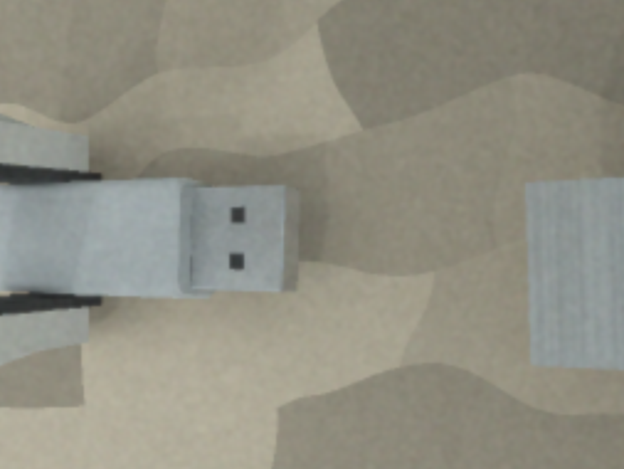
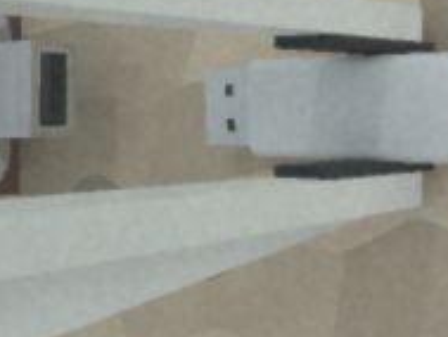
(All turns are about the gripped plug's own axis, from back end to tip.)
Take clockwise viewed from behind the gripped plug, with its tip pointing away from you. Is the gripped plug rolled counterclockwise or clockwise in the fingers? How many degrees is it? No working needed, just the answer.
Counterclockwise, 3°

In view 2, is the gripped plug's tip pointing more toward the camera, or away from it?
Away

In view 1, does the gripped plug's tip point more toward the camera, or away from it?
Toward
